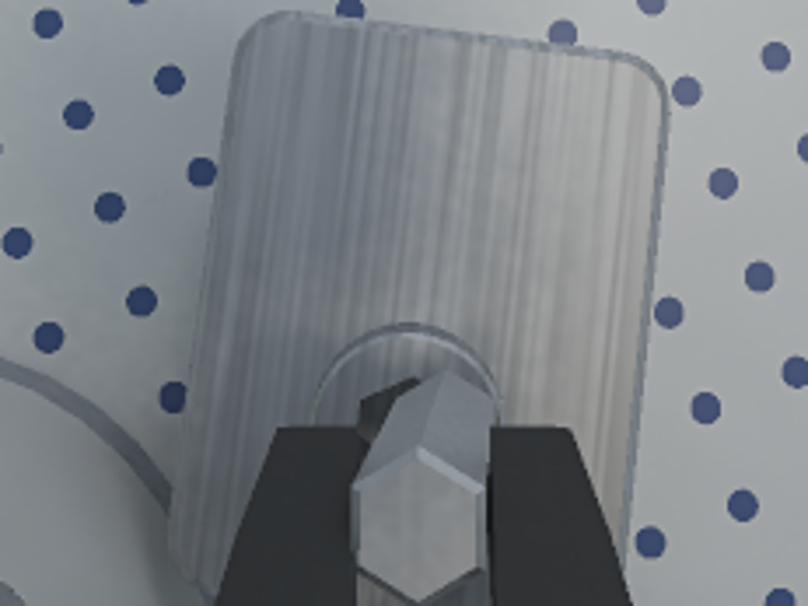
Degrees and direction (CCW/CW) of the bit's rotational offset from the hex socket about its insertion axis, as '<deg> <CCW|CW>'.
6.8 CCW

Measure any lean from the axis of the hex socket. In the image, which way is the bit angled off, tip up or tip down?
Tip down

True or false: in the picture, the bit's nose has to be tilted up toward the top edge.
True

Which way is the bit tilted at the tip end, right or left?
Right

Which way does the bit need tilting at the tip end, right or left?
Left

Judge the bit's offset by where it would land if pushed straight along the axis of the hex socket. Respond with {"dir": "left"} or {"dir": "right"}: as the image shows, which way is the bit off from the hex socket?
{"dir": "right"}

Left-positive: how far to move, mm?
2.9 mm

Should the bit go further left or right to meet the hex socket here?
left

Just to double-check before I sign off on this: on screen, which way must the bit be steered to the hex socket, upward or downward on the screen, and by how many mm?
Downward, 1.0 mm
